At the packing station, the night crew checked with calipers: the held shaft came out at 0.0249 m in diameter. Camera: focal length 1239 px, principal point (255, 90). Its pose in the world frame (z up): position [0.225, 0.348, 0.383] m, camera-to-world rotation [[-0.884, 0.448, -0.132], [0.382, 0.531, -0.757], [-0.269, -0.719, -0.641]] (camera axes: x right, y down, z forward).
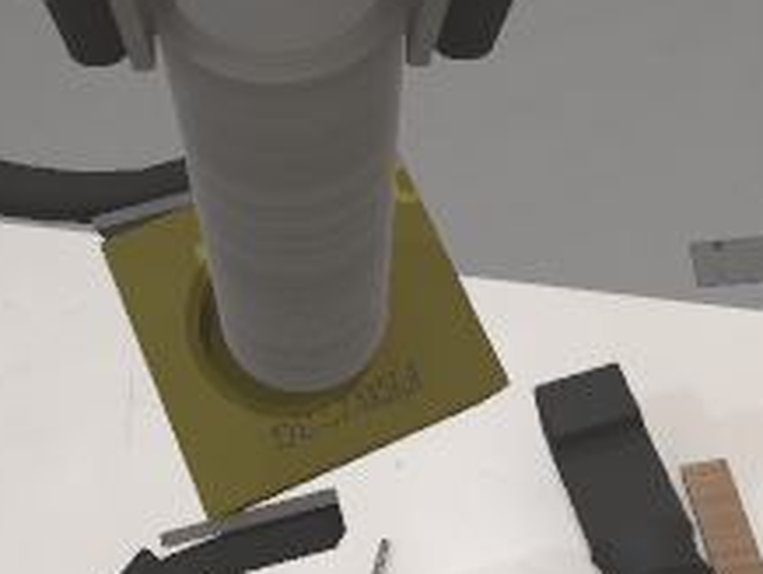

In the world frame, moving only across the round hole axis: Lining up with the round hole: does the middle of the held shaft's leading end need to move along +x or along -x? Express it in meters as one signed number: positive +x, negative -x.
+0.0023

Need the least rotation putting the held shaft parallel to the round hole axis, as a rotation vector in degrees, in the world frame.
[-13, 4, -2]

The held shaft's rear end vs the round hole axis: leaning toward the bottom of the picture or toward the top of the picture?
up

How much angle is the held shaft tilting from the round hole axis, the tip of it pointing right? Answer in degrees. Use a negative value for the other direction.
+2.1

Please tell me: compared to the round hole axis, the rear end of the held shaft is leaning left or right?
left

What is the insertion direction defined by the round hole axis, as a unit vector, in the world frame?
[0.00, -0.53, -0.85]

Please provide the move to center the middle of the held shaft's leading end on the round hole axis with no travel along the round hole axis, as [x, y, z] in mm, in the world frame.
[2.3, -1.7, 1.1]

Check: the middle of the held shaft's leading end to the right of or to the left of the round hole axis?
right

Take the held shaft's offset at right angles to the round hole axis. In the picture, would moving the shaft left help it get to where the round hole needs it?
Yes

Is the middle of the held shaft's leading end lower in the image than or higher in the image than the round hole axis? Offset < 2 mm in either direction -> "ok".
ok
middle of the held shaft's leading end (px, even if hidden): (303, 317)
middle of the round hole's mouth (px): (284, 315)
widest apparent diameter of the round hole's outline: 174 px
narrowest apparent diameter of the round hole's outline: 172 px
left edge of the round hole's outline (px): (198, 316)
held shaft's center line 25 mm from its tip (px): (298, 245)
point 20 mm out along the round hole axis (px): (283, 293)
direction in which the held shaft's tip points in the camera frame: [0.06, 0.54, 0.84]

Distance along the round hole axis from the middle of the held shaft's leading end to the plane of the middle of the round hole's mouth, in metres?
Can't tell exactly when looking along the axis: roughly 0.0000 to 0.0090 m. A side view would help.
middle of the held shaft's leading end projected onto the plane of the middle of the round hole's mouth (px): (303, 320)
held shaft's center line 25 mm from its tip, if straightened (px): (305, 288)
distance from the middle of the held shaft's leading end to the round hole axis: 0.0031 m
